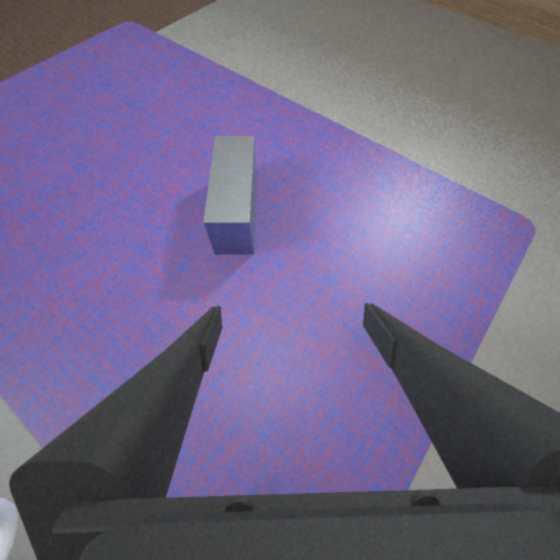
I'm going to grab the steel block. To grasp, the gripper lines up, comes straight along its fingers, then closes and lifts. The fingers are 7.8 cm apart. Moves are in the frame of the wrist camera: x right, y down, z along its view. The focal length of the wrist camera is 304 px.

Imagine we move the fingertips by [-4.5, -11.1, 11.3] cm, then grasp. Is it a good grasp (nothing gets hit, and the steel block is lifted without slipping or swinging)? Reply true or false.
true
